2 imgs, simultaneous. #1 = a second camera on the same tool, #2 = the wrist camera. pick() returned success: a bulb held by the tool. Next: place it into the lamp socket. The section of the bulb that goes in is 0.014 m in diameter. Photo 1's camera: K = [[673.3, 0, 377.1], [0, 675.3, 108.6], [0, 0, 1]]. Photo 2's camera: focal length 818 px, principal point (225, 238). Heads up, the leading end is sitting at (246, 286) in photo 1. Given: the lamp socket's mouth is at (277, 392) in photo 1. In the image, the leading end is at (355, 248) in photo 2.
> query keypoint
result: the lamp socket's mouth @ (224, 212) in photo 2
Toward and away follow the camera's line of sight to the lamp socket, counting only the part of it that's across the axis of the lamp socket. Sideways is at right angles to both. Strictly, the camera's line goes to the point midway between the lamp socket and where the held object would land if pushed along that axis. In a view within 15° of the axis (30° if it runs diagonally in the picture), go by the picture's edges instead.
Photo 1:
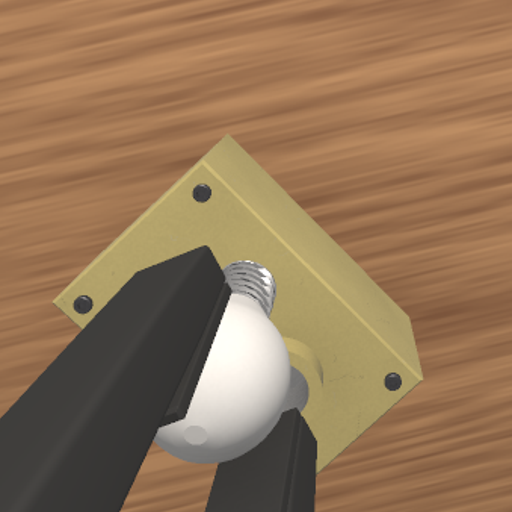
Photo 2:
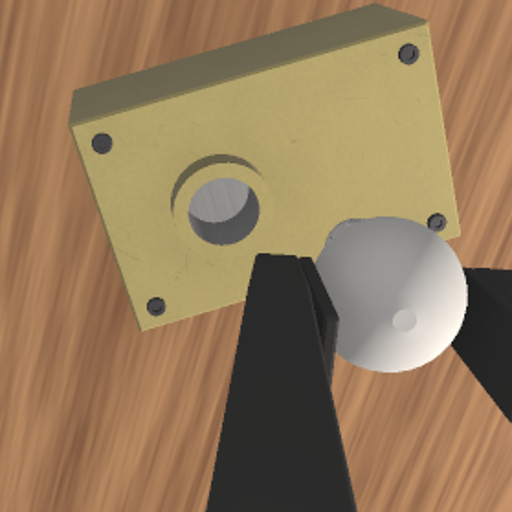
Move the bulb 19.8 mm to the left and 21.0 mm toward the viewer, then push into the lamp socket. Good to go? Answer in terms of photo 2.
Not yet. Swing the bulb's rear end 2° to the right and 9° away from the viewer, pivoting on its leading end. Then make that move, and push it straight in.
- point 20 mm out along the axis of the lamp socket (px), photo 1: (268, 446)
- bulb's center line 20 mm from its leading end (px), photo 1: (227, 341)
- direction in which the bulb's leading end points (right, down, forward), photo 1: [0.00, -0.29, 0.96]
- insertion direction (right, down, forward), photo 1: [-0.05, -0.14, 0.99]
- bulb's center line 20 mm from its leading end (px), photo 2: (374, 276)
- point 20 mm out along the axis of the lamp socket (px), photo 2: (239, 248)
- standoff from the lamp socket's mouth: 4.0 mm
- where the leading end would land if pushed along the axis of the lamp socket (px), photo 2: (350, 241)
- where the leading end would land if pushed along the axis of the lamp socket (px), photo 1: (248, 279)
